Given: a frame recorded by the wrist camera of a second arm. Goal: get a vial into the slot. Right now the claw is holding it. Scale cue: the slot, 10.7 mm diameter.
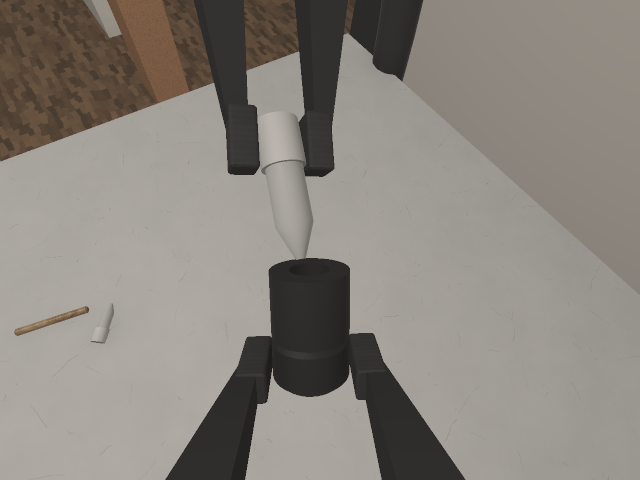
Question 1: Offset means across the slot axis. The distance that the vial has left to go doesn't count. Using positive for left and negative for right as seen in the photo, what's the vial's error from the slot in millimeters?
+2.2 mm

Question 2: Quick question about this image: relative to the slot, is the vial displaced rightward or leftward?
It's displaced leftward.

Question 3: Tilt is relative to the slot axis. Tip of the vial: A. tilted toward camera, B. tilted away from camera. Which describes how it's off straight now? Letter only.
A

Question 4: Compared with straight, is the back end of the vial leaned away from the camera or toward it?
Away from the camera

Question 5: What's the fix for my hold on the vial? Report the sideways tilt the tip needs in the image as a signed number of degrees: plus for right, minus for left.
-9°

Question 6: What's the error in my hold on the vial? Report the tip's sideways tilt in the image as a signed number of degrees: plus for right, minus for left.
9°

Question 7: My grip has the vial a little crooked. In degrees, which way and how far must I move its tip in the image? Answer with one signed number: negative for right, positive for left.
9°
